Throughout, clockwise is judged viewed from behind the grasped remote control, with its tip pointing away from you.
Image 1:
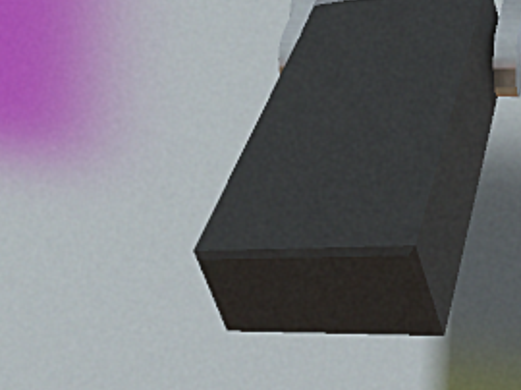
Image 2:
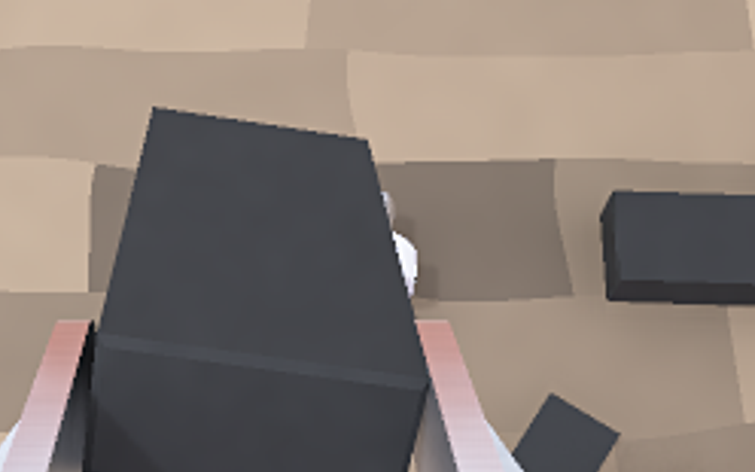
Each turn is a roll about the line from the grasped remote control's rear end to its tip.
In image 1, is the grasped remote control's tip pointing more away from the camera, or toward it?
toward

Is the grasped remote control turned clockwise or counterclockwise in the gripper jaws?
clockwise
